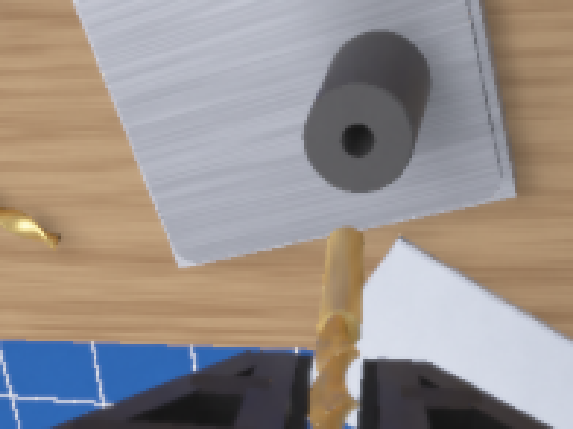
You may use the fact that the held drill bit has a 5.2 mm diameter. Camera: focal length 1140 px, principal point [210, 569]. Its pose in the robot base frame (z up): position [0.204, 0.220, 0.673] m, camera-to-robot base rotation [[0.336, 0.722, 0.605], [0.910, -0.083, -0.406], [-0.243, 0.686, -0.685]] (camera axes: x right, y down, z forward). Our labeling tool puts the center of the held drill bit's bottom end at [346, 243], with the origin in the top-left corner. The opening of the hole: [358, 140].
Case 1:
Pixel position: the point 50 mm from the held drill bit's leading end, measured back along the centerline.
[333, 402]
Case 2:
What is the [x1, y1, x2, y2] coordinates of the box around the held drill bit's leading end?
[331, 228, 360, 257]
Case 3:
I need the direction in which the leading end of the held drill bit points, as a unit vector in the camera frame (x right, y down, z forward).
[0.12, -0.56, 0.82]
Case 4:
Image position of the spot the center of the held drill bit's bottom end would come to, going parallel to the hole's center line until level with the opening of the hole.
[380, 138]
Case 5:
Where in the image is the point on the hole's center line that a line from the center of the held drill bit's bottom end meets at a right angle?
[320, 244]
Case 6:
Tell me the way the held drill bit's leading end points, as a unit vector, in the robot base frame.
[0.13, -0.17, -0.98]
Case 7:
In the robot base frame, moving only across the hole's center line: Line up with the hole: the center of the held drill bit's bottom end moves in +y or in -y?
-y
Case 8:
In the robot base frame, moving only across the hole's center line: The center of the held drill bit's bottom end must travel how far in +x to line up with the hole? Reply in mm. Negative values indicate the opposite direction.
-1
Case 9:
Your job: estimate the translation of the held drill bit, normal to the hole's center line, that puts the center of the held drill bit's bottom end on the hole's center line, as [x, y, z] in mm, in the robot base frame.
[-0.6, -3.6, 0.0]
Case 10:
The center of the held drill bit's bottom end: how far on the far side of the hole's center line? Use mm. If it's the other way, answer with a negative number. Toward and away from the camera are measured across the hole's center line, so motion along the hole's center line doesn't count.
-1
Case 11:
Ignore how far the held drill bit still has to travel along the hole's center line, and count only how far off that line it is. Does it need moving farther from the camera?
Yes.
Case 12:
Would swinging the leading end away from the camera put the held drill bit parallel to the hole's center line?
no
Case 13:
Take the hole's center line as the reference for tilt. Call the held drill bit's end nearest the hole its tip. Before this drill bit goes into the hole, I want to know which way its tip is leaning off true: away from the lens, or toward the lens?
Away from the lens
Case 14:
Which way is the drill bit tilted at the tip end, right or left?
Left
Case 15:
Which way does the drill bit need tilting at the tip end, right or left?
Right
